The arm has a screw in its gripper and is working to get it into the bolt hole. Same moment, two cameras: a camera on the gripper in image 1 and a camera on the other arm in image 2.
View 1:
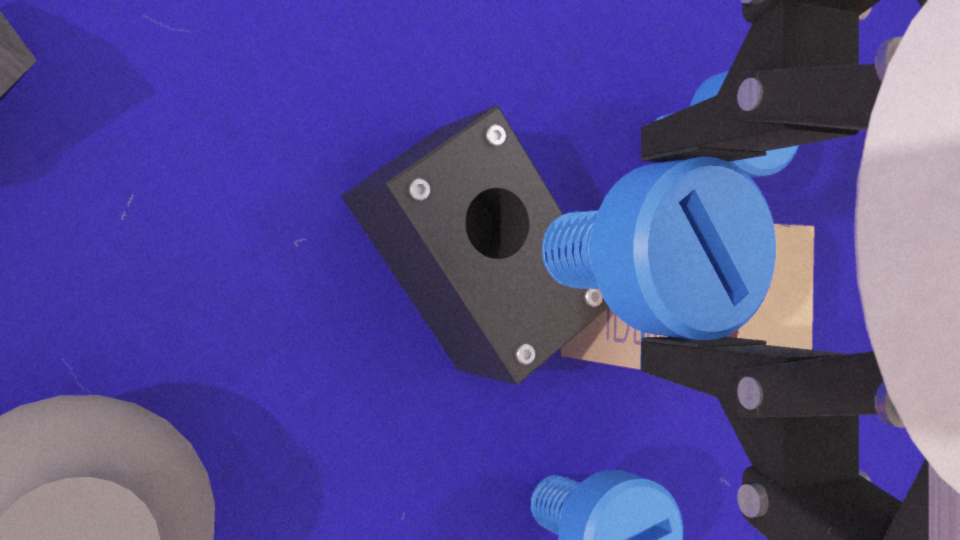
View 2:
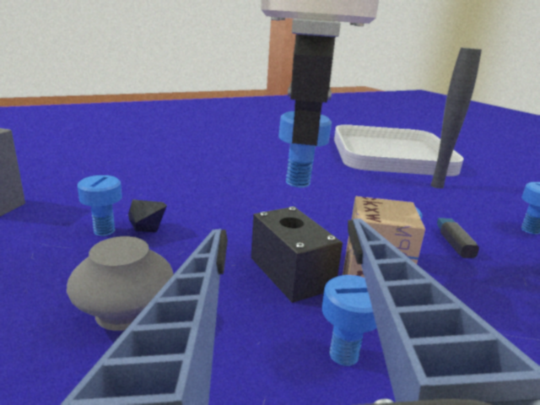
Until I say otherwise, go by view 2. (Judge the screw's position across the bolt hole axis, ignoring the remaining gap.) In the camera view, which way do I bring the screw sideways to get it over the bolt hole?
To the left

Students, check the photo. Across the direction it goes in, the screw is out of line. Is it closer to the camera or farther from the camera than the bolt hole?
Closer

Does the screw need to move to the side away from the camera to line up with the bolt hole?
Yes

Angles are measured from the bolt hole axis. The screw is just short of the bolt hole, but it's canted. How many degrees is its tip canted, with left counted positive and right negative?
+2°
